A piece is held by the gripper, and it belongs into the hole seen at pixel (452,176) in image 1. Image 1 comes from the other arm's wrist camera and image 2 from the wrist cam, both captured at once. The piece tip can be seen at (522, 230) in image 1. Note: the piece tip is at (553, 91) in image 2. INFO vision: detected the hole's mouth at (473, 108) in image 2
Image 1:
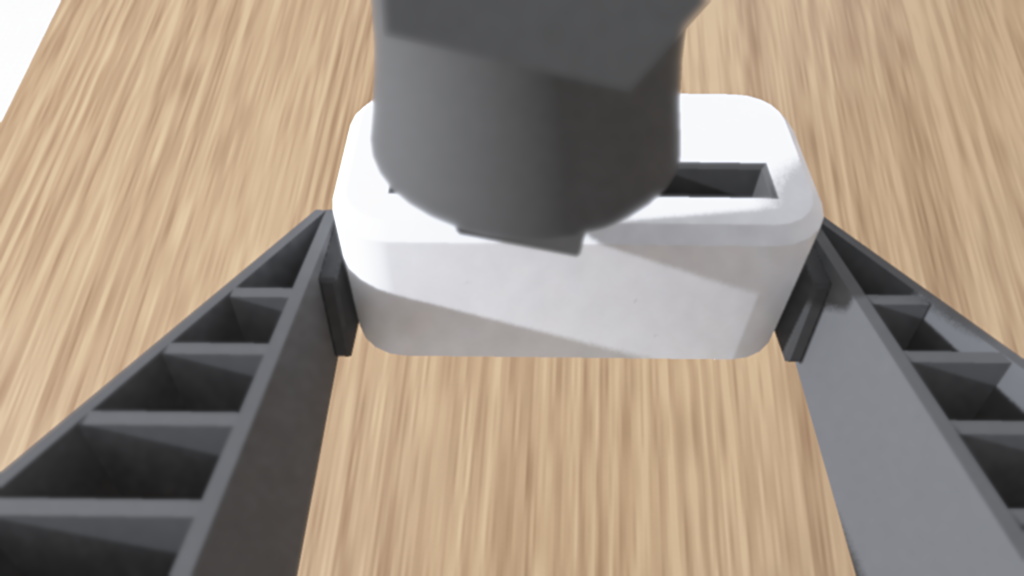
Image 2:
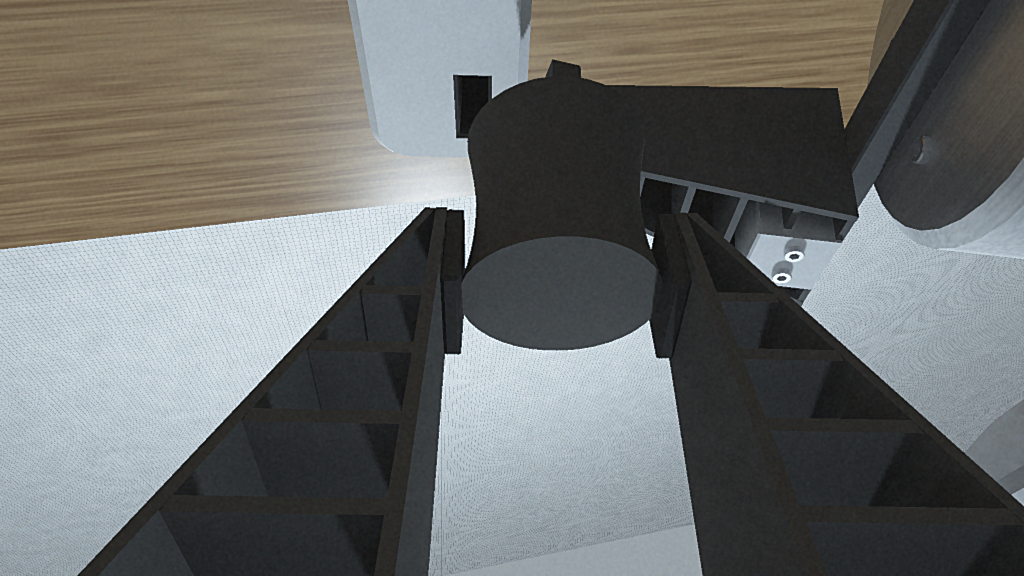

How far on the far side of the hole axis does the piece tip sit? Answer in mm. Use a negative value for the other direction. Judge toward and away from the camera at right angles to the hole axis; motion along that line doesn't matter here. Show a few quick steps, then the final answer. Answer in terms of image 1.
Image 1: tip at (522, 230), hole at (452, 176)
Image 2: tip at (553, 91), hole at (473, 108)
Let g be the gap along the axis, d the offset away from image 1's camera, and s the offset to the right in image 1
s ≈ 7.8 mm
In image 1 it looks -6.1 mm out along the axis: 0.76 g + 0.65 d - 0.04 s = -6.1
In image 2 it looks 13.3 mm across the axis (right is positive): -0.99 d - 0.1 s = 13.3
Solving: g = 4.5 mm, d = -14.2 mm
So: -14.2

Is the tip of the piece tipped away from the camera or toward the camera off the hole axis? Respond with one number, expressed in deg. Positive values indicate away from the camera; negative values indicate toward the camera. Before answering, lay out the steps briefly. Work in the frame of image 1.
Tip at (522, 230)
10 mm back along its center line: (524, 156)
If it were straight, that would be at (524, 156)
The difference has a component of 0.0 px toward the camera
At about 6.68 px/mm, that's 0.0 / 6.68 = 0.0 mm
Its tail end leans asin(0.0 / 10) = 0° that way
So: 0

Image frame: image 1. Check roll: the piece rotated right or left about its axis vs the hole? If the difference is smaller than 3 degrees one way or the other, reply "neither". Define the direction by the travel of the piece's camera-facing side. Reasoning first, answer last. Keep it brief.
Across its tip, its midline runs from (465, 220) to (581, 241)
Matched to the hole, that would run from (462, 230) to (582, 231)
So it's rolled about 14° left
So: left

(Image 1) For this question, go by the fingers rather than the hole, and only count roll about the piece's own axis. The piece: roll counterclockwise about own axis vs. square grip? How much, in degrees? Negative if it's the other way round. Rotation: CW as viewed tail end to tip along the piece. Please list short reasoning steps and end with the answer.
Across its tip, its midline runs from (465, 220) to (581, 241)
Square in the fingers, that would run from (462, 230) to (582, 231)
So it's rolled about 14° clockwise
So: -14

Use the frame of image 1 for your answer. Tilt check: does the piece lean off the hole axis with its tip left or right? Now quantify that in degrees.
0 degrees
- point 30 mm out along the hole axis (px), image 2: (466, 241)
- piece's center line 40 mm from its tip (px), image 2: (560, 290)
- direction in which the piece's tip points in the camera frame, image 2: [0.01, -0.83, 0.55]
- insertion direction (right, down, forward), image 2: [0.01, -0.83, 0.55]
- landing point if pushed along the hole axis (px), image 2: (553, 73)
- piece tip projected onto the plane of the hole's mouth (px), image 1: (521, 259)

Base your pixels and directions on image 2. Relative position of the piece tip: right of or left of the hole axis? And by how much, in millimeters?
right, 13.9 mm
